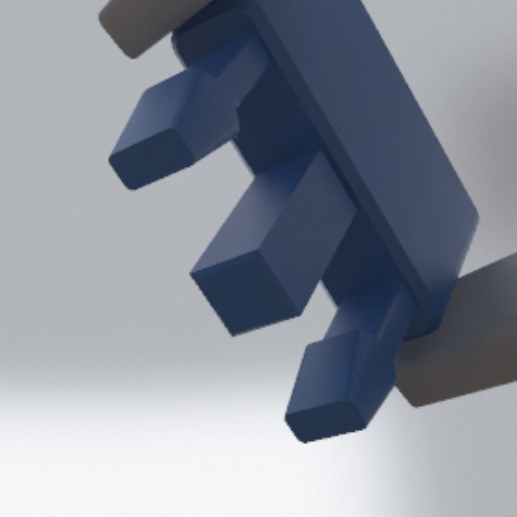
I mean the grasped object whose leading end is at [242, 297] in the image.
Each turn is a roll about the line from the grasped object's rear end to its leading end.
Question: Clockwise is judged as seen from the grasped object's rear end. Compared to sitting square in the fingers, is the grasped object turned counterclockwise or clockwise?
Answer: Counterclockwise
